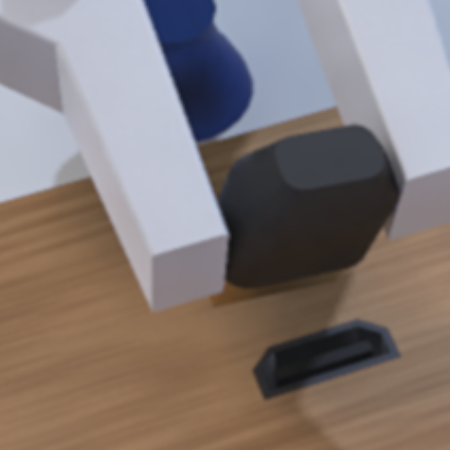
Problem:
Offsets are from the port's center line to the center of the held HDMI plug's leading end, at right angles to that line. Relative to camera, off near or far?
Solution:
Far

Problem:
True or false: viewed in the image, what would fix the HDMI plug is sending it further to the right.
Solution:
True

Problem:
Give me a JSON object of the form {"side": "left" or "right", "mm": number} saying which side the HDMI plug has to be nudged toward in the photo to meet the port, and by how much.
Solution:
{"side": "right", "mm": 5.4}

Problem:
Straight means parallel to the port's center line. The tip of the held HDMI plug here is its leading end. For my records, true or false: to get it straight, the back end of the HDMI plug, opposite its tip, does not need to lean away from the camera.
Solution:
False

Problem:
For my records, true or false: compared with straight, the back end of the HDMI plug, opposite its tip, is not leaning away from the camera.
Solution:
True

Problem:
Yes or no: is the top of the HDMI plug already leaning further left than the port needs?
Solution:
no

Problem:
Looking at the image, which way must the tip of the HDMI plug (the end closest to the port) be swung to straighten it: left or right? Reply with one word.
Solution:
right
